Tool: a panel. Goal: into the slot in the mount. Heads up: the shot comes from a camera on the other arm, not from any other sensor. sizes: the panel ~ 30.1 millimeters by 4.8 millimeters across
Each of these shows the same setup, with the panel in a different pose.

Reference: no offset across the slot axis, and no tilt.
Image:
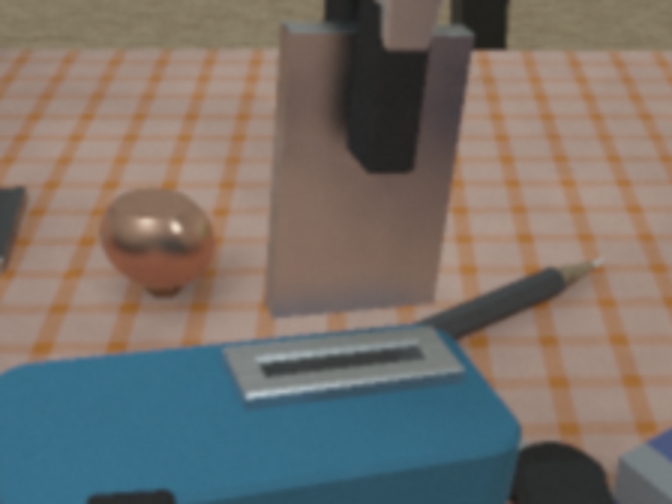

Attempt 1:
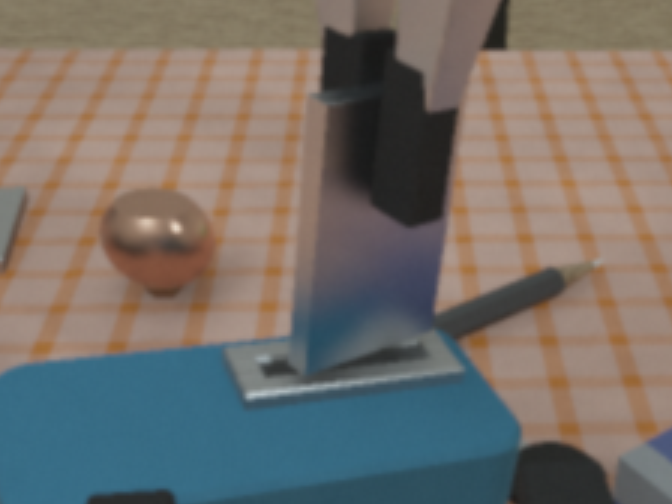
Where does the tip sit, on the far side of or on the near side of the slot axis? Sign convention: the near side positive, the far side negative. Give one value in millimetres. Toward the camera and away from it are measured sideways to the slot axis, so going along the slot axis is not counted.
-1
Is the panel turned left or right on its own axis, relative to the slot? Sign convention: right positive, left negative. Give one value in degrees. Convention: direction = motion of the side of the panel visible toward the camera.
19
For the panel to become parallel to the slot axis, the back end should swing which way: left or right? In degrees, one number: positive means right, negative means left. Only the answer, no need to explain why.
0
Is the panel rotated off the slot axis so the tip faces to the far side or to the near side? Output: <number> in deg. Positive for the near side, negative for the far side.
0
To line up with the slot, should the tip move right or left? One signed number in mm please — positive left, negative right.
3
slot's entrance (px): [345, 357]

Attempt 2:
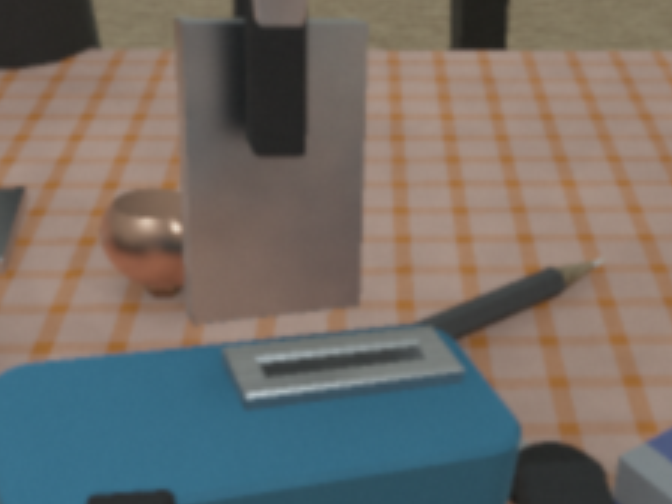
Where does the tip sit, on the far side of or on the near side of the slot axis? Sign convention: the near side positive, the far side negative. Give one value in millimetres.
1
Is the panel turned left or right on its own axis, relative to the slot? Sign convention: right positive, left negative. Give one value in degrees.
2
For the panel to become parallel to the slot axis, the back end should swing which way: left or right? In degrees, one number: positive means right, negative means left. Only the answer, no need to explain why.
4
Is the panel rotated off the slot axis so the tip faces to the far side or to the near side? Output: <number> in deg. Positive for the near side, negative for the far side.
9
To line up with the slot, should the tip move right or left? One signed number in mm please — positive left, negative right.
-13
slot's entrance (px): [345, 357]

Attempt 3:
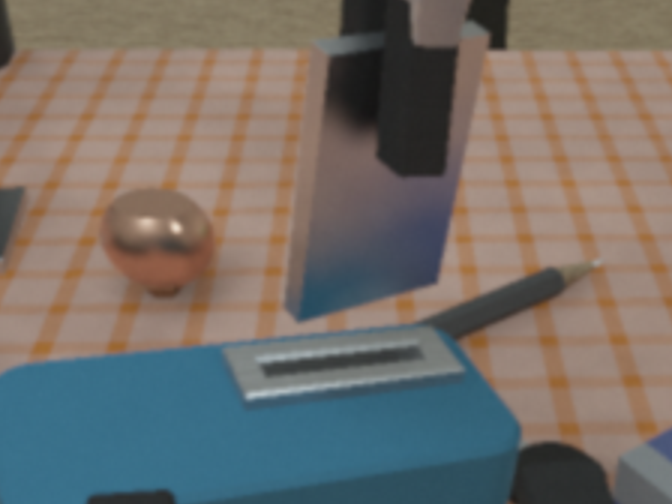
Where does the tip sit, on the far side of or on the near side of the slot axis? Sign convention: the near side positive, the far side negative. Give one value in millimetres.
-3
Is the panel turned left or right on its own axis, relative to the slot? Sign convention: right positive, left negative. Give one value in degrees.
14
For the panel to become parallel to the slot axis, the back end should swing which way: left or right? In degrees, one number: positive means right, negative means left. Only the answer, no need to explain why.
-2
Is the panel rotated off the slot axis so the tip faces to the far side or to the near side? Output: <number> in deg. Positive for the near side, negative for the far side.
-6
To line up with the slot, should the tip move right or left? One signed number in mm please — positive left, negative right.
2
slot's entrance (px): [345, 357]

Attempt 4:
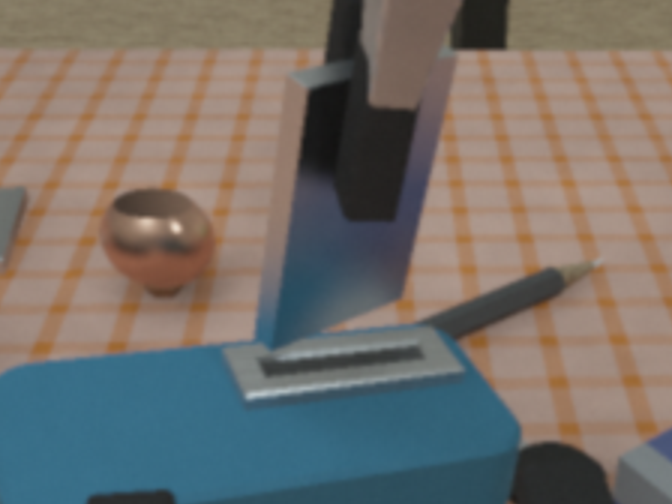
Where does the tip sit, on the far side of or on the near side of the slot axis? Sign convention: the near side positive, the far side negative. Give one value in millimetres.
1
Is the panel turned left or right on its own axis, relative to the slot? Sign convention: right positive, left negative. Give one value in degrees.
21
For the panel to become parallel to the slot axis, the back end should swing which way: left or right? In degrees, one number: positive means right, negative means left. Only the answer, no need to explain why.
-4
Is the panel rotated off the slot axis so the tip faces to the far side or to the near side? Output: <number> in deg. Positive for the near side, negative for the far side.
-8
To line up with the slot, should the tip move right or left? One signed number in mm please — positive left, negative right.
-3
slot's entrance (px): [345, 357]

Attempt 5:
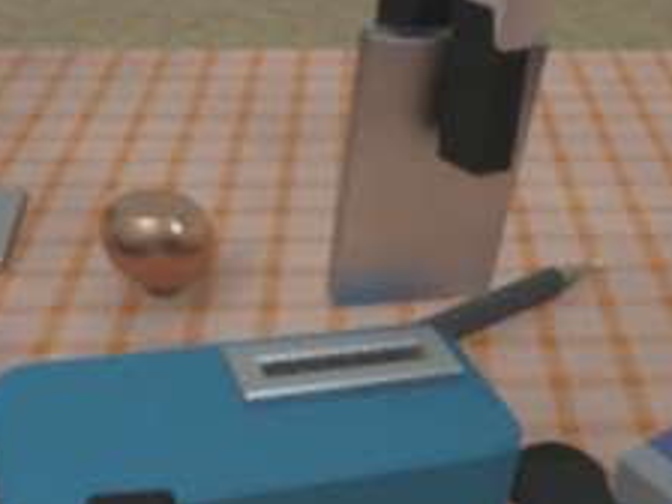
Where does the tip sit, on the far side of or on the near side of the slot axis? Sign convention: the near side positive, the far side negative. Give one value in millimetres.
-5
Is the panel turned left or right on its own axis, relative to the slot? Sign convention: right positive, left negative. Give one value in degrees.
-1
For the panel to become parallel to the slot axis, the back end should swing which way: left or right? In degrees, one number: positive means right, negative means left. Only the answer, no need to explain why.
-2
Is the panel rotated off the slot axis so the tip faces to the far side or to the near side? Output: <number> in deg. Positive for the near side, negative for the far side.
-5
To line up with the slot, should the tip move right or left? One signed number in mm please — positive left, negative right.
10
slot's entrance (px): [345, 357]

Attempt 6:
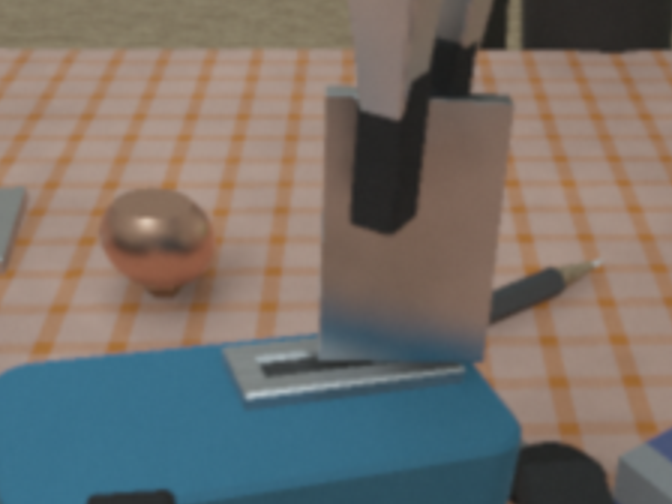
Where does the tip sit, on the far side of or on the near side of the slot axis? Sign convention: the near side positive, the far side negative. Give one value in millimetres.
-2
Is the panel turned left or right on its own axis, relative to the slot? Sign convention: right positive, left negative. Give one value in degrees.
-17
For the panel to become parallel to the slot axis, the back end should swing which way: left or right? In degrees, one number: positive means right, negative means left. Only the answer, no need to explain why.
3
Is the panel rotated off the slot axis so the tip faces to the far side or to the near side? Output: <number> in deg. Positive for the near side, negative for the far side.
1
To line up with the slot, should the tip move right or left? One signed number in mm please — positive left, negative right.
10
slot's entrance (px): [345, 357]

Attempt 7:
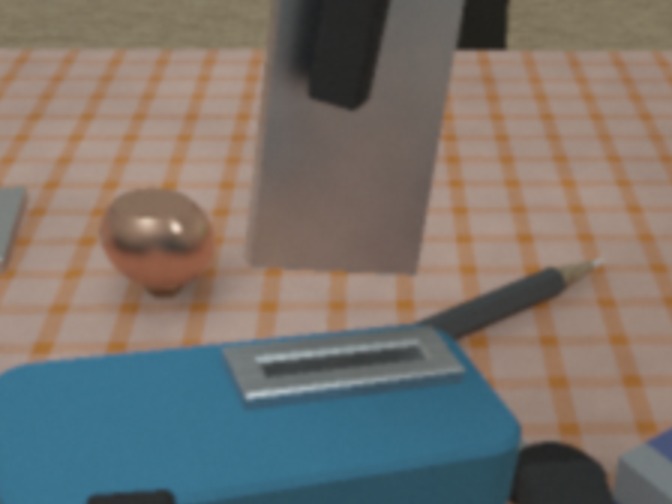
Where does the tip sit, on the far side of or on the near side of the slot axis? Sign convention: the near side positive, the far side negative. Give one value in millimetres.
-2
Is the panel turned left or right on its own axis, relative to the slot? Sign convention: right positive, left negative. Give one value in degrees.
-3
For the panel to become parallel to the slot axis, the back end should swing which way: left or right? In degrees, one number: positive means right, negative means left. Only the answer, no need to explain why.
-2
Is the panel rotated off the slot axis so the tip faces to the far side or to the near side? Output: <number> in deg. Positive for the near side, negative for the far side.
11
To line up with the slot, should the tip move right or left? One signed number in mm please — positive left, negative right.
-4
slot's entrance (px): [345, 357]
